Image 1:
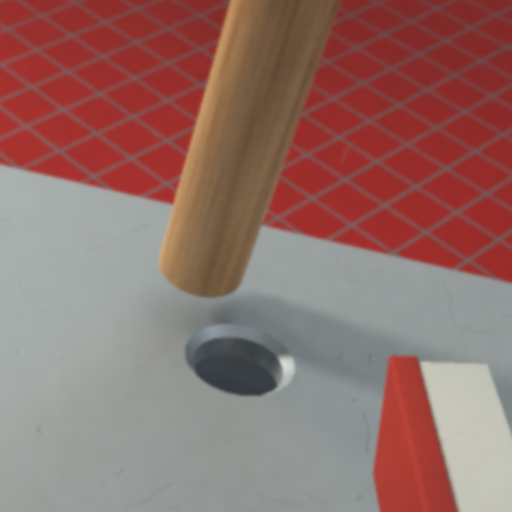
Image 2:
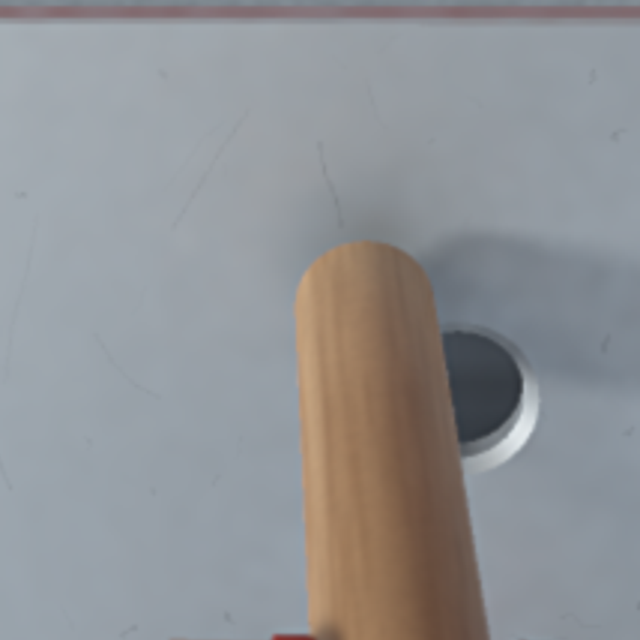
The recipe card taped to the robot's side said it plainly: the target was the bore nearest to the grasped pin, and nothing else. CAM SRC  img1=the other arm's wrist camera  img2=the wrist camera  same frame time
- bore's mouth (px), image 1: (239, 359)
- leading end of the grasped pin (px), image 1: (201, 266)
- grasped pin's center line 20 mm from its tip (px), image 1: (243, 132)
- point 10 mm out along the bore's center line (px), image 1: (256, 289)
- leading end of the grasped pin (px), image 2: (364, 305)
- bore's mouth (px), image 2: (456, 400)
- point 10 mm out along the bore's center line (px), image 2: (456, 453)
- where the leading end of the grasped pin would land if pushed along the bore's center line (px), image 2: (366, 284)
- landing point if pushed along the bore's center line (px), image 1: (194, 298)

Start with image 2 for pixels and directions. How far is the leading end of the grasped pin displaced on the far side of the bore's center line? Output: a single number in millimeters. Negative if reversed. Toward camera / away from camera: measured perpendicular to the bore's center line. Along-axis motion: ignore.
-9.1

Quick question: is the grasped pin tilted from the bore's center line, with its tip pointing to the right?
no

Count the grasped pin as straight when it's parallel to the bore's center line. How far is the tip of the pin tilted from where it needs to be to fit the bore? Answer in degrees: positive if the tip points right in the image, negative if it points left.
-5°

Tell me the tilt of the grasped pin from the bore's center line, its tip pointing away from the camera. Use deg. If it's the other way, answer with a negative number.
-6

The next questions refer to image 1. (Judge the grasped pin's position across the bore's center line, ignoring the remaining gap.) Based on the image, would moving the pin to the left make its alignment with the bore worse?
Yes

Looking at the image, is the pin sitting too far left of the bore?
Yes
